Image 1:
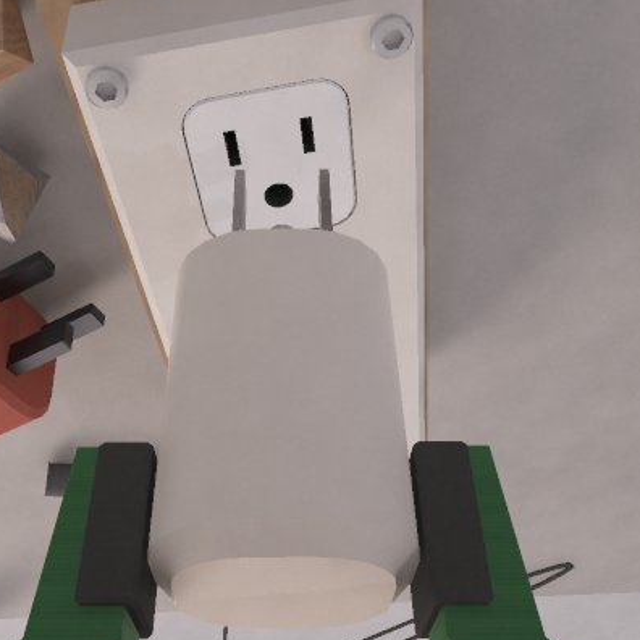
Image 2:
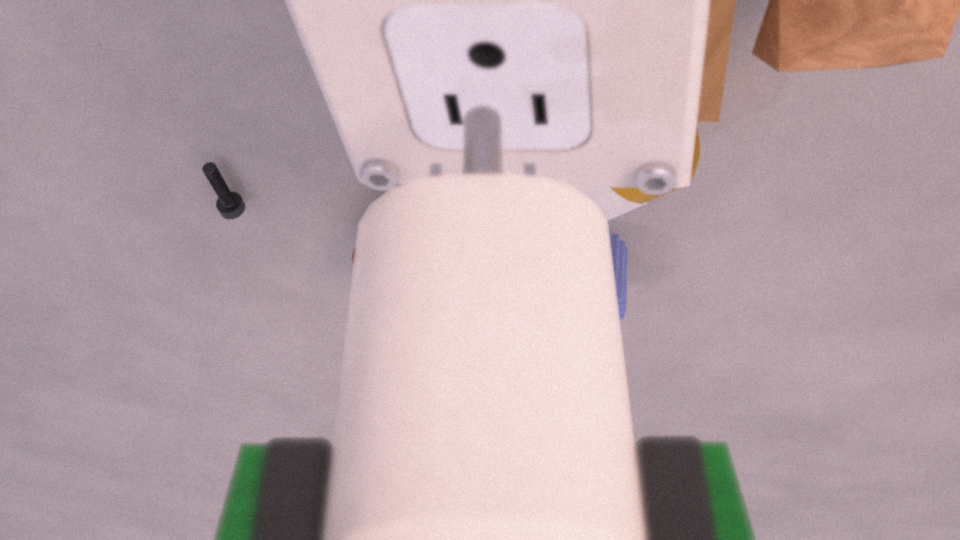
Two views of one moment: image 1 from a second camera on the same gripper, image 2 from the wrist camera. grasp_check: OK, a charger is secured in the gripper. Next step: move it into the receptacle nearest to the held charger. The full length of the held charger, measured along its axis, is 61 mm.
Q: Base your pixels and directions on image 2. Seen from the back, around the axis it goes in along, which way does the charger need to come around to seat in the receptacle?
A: Counterclockwise
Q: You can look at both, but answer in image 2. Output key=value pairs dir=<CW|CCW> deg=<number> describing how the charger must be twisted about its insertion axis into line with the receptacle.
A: dir=CCW deg=7
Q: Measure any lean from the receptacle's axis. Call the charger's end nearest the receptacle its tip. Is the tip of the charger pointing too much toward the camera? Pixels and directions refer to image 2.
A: No
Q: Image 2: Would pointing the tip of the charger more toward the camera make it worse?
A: No
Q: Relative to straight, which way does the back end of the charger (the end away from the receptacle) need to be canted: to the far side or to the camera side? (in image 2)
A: Far side
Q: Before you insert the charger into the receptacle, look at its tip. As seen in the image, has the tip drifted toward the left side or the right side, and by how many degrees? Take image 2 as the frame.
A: The left side, 6 degrees
